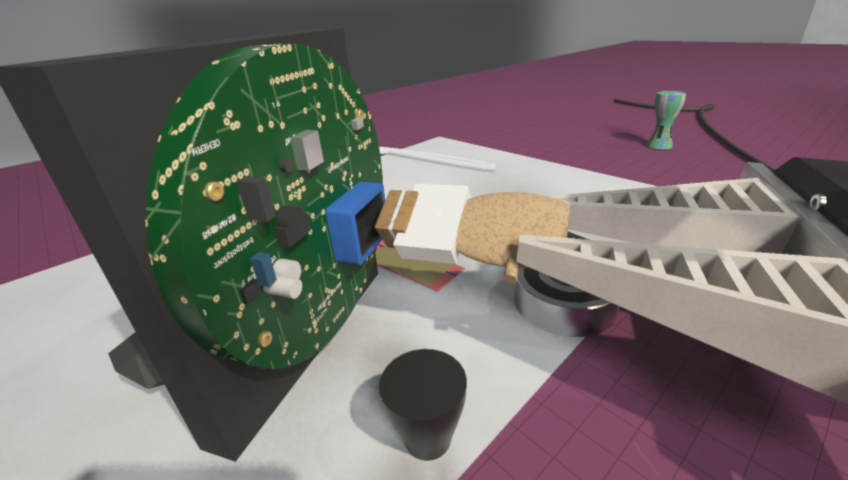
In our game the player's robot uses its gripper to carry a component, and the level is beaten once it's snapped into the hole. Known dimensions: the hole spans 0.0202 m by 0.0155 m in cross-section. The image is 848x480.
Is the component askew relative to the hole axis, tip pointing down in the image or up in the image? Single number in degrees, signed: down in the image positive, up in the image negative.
2
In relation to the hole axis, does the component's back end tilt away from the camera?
no
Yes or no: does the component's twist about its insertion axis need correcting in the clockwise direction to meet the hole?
Yes
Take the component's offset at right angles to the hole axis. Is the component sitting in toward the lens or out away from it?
out
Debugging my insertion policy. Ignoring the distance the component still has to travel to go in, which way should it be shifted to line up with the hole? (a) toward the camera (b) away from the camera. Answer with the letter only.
a
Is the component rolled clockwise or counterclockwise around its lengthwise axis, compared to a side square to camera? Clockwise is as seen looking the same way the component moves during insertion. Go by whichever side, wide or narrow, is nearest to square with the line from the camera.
clockwise
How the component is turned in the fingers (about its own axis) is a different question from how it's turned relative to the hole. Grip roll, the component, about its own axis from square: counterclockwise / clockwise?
counterclockwise
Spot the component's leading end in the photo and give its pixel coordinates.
(387, 218)
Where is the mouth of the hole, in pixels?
(371, 222)
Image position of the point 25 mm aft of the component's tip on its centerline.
(450, 223)
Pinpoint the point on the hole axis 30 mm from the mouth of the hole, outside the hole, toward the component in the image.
(449, 231)
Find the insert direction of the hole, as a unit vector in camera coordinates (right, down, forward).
[-0.95, -0.11, 0.29]
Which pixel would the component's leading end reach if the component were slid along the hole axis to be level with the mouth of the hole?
(377, 217)
